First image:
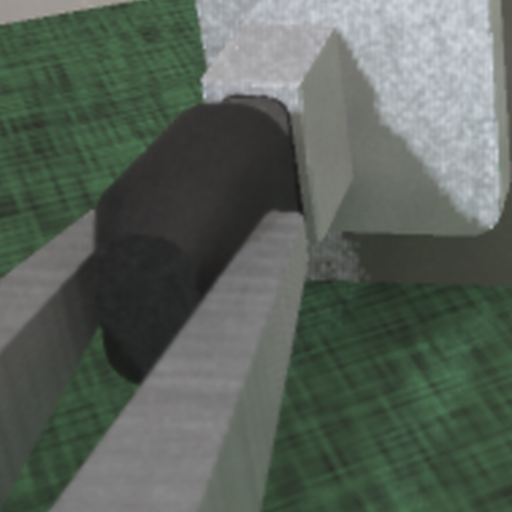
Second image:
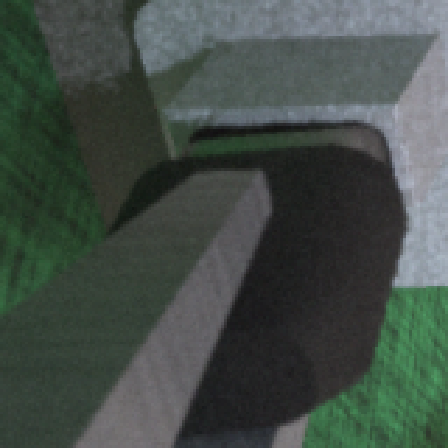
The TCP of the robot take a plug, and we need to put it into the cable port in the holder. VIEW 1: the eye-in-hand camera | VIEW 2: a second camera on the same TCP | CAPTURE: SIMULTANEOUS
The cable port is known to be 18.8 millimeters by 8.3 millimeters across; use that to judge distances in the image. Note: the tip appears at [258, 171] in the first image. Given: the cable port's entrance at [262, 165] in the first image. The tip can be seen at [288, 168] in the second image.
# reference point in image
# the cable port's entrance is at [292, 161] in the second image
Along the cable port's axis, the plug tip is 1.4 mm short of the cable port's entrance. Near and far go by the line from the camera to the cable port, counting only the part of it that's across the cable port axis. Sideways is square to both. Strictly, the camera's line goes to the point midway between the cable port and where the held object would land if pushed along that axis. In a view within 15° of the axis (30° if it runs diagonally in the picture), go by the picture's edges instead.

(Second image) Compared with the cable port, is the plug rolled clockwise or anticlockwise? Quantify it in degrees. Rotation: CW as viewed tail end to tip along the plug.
0 deg
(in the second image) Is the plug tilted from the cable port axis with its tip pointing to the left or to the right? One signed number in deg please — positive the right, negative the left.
-6
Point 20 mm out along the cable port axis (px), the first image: [204, 262]
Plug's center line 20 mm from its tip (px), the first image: [199, 247]
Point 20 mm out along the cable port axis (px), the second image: [215, 277]
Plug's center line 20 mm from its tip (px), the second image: [242, 286]
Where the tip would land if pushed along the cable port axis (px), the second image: [293, 161]
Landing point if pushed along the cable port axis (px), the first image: [262, 165]
